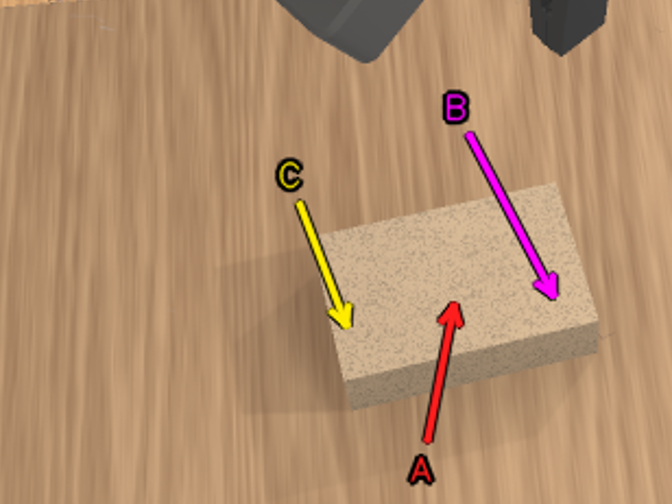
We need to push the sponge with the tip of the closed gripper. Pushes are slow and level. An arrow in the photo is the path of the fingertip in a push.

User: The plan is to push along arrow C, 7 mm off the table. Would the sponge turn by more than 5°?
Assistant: Yes
